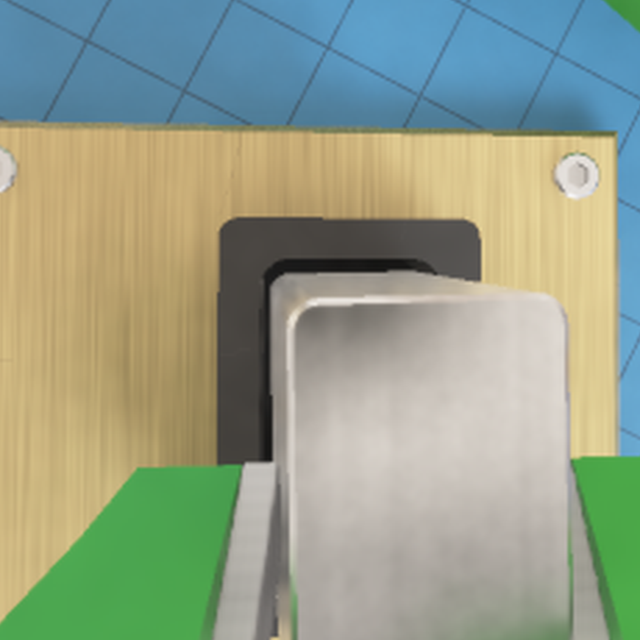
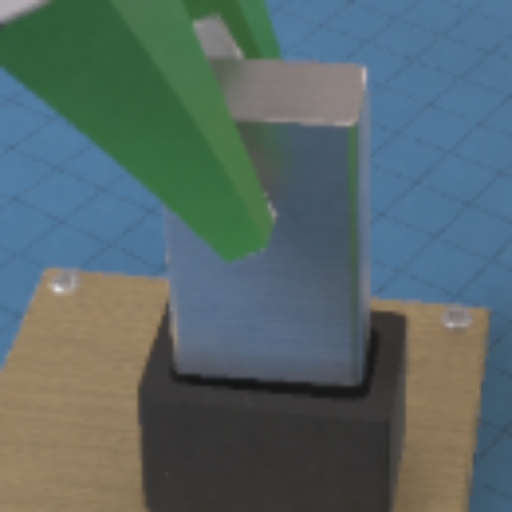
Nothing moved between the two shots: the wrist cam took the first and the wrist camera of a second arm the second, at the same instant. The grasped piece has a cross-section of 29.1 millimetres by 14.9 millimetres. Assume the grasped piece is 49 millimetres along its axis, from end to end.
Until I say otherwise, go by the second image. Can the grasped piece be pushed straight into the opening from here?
Yes. It's lined up and straight, so slide it straight in.
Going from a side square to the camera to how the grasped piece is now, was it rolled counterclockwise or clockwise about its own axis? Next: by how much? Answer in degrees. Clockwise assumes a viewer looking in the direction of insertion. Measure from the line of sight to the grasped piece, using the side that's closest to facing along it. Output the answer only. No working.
clockwise, 11°
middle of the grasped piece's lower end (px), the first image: (353, 428)
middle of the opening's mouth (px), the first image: (350, 424)
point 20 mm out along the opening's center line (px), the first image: (364, 459)
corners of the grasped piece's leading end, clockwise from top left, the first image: (270, 274), (429, 271), (434, 580), (274, 590)
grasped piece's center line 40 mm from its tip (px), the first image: (411, 533)
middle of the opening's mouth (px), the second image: (275, 354)
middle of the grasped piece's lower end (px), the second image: (274, 347)
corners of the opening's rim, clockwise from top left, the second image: (188, 308), (382, 327), (368, 402), (164, 382)
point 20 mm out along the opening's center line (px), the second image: (273, 251)
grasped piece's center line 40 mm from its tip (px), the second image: (264, 139)
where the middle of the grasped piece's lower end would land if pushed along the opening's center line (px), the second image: (274, 354)
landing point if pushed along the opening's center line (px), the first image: (352, 426)
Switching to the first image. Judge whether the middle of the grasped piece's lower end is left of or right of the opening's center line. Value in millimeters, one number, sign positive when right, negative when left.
0.2
